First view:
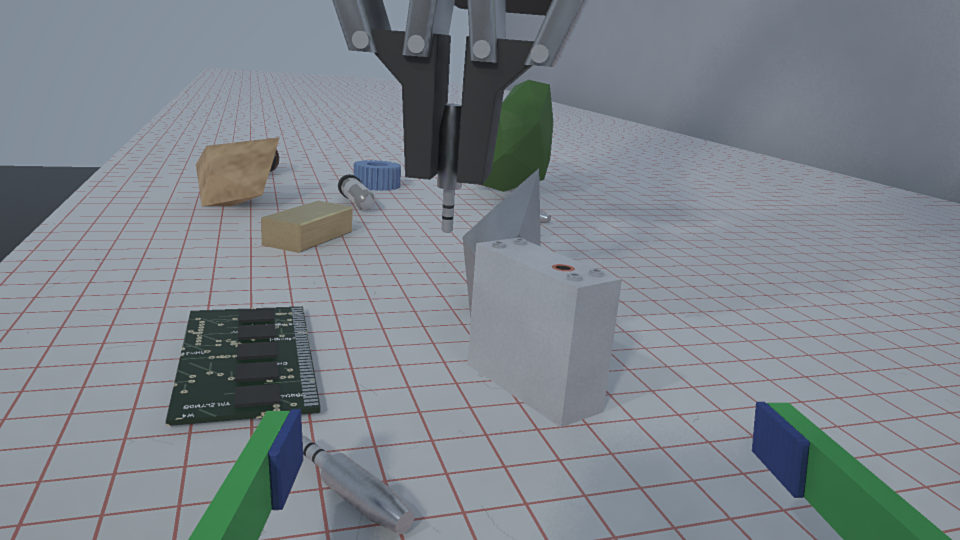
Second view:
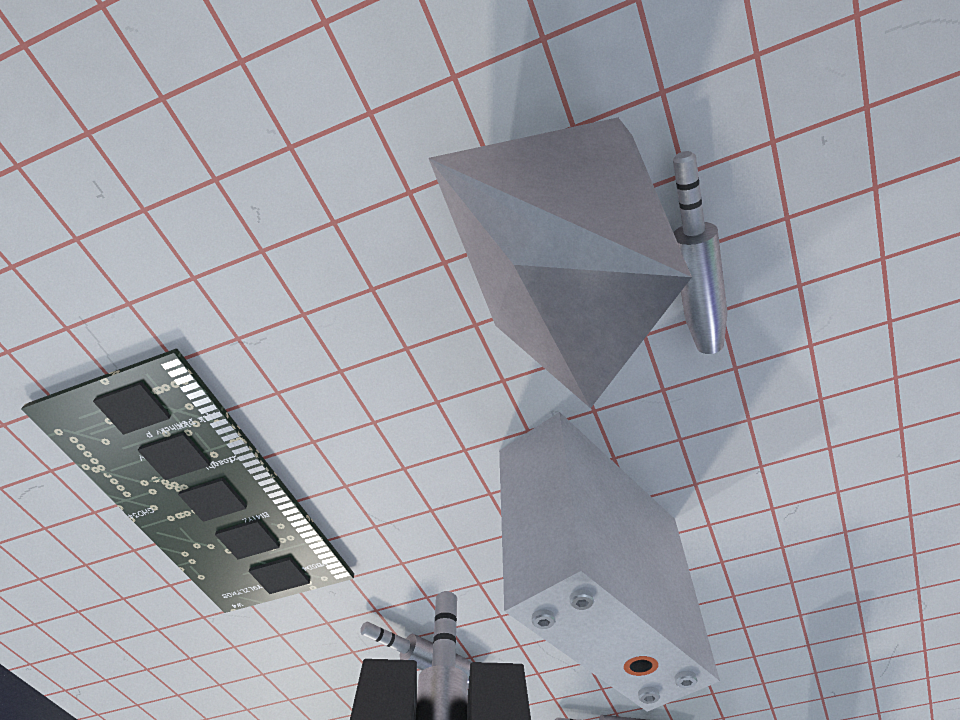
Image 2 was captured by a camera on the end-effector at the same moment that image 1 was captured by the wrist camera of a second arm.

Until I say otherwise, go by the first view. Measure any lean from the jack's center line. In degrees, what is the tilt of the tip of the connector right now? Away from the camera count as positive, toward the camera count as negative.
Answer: +3°
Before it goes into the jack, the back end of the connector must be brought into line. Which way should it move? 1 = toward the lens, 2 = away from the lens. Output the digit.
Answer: 2
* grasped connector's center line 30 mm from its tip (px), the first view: (452, 132)
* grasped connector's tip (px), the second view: (446, 595)
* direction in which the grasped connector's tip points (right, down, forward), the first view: [-0.06, 0.94, 0.35]
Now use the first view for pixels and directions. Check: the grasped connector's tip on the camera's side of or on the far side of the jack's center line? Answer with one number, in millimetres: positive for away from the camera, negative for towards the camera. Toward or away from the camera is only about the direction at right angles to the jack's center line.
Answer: 23
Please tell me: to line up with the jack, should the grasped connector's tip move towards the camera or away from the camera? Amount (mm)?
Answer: towards, 23 mm
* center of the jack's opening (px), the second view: (640, 665)
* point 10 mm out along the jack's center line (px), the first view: (567, 232)
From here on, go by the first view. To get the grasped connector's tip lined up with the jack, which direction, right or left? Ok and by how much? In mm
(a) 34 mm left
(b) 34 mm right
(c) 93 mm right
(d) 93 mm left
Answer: b
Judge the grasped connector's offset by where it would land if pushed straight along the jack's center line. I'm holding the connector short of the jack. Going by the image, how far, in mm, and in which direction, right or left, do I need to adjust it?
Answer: 34 mm, right
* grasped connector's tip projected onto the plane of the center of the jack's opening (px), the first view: (446, 235)
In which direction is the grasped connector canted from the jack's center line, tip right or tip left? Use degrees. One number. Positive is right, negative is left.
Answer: 0
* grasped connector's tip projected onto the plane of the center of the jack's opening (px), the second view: (446, 589)
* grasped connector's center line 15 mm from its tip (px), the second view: (442, 684)
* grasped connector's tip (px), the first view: (447, 231)
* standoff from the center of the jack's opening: 1 mm
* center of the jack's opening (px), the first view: (563, 267)
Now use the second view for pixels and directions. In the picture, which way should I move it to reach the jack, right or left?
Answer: right
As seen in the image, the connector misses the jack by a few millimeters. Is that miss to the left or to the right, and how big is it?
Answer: To the left, 32 mm
